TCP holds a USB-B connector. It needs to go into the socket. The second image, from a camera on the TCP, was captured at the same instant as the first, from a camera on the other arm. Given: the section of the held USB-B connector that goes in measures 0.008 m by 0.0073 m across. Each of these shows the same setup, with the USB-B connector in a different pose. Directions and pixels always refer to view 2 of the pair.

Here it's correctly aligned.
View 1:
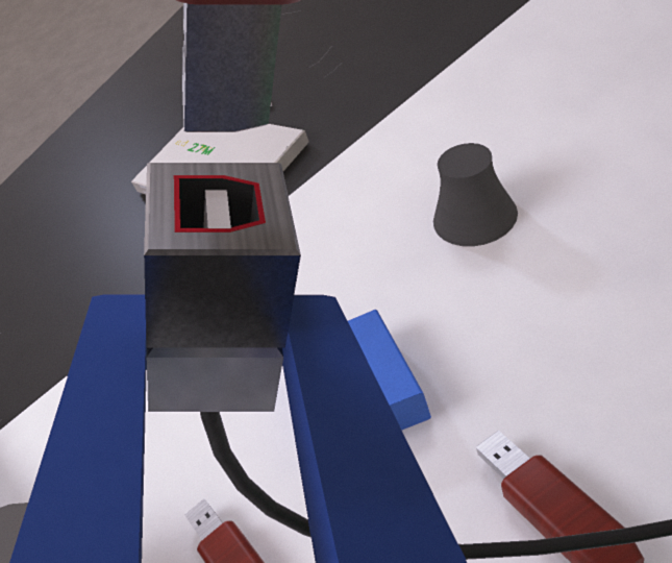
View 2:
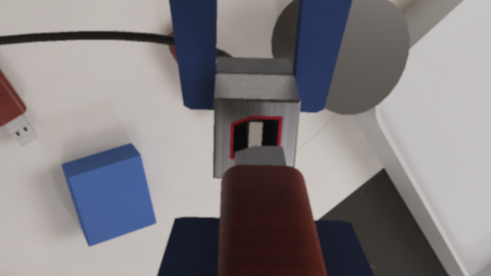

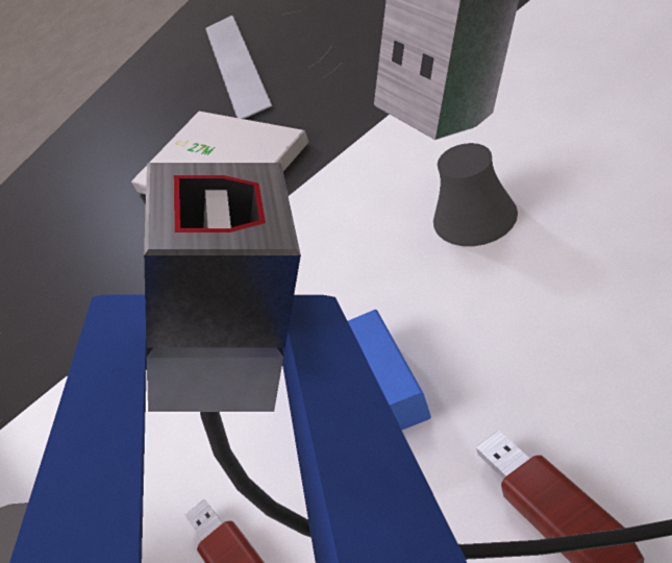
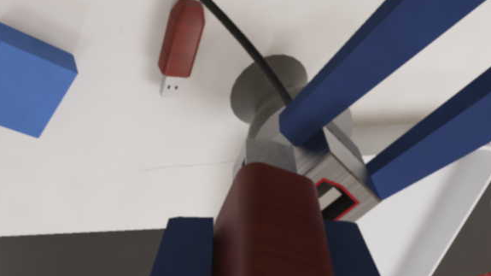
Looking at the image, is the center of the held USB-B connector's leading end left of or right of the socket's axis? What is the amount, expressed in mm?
left, 8.9 mm
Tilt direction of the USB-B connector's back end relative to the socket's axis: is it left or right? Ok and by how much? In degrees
left, 2 degrees
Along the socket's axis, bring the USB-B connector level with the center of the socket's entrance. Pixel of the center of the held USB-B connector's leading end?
[258, 132]
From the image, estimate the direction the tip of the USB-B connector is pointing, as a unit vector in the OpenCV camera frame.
[0.02, -0.58, 0.81]

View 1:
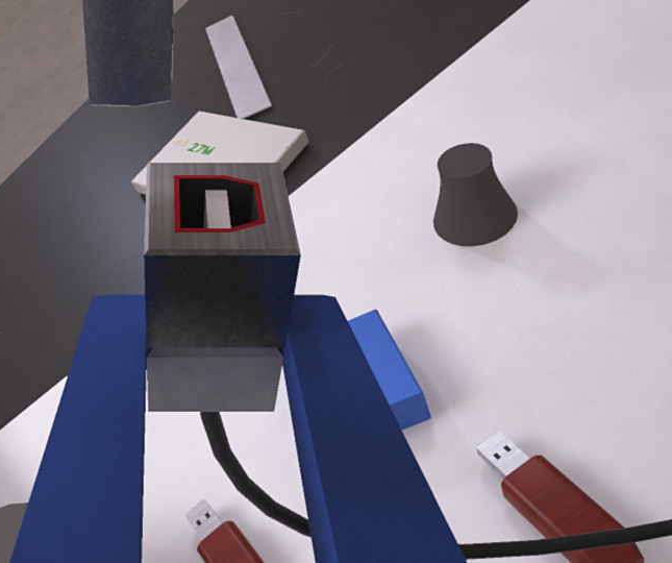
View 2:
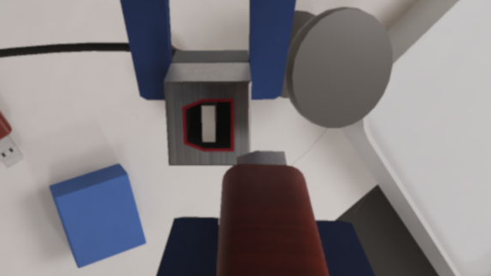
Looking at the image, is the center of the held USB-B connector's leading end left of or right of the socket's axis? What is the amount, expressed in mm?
right, 8.3 mm
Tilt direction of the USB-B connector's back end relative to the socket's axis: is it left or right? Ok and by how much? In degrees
left, 1 degree
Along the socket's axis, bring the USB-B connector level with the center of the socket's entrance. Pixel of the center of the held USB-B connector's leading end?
[256, 149]
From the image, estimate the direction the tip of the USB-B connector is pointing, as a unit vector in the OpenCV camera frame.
[0.03, -0.44, 0.90]

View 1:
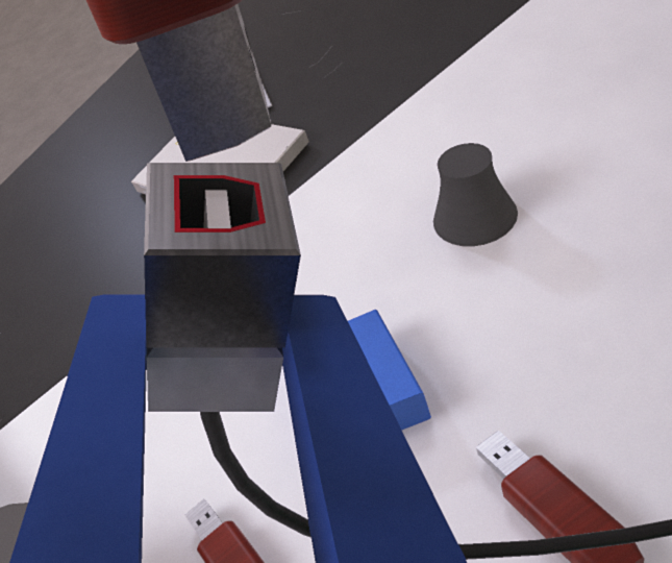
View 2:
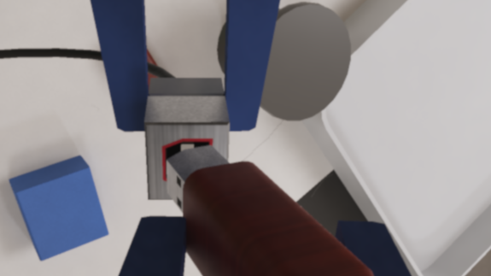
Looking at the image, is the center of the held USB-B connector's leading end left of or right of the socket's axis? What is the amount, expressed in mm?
right, 0.2 mm
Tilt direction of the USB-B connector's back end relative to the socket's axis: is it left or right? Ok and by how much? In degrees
right, 20 degrees
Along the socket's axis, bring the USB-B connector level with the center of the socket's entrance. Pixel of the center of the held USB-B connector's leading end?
[187, 141]
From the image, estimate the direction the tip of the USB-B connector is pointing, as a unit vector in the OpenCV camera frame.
[-0.40, -0.45, 0.80]

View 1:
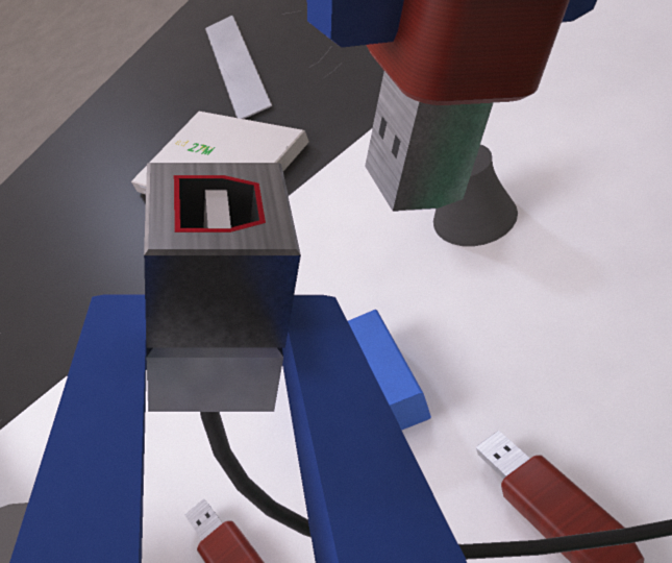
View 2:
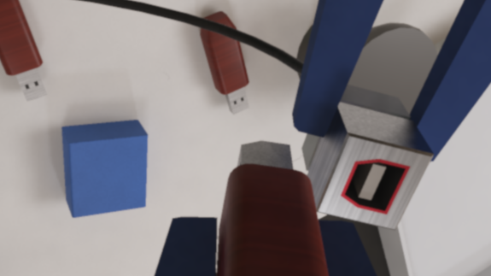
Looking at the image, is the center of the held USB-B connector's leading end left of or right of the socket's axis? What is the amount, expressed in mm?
left, 16.1 mm
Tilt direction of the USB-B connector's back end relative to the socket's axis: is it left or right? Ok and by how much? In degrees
left, 1 degree
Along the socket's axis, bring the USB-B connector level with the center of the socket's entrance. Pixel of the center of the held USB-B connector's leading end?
[260, 157]
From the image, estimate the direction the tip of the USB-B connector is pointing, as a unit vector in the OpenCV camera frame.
[0.03, -0.56, 0.83]

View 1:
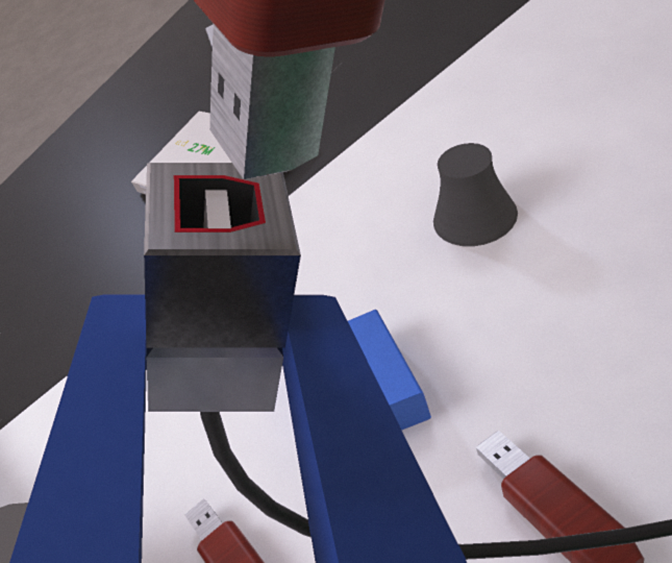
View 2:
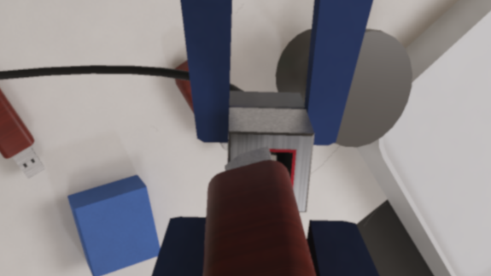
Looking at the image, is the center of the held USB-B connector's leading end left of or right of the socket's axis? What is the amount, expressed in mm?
left, 2.8 mm
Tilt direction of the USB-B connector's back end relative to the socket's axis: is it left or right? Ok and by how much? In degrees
right, 1 degree
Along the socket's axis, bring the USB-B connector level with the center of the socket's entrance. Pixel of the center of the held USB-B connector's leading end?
[250, 153]
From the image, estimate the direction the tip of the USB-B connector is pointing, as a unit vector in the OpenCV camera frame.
[0.00, -0.43, 0.90]
